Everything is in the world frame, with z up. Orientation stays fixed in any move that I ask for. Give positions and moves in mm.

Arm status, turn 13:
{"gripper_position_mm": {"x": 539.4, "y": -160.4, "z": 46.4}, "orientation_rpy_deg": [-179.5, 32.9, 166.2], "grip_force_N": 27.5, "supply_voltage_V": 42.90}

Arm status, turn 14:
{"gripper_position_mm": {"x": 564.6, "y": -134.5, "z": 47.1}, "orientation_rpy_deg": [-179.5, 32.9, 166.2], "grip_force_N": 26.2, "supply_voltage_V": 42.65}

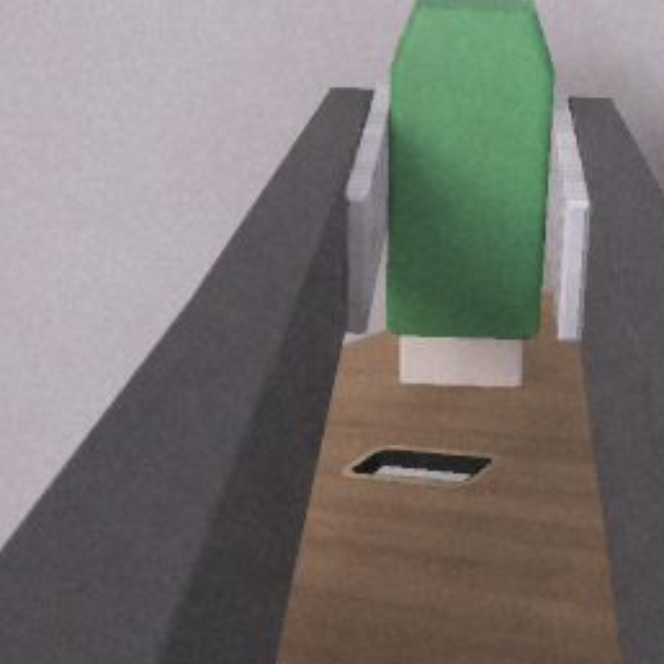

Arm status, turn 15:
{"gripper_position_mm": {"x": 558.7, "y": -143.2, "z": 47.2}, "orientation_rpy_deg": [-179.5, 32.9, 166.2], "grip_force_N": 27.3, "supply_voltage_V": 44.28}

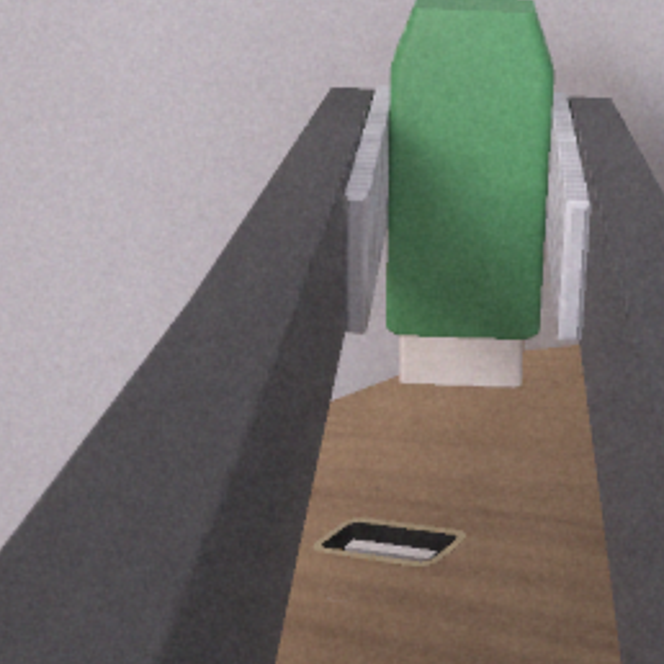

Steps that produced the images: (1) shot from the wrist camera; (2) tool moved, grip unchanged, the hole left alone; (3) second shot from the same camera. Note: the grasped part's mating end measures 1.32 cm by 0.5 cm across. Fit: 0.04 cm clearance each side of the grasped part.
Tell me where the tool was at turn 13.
{"x": 539.4, "y": -160.4, "z": 46.4}

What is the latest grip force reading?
27.3 N
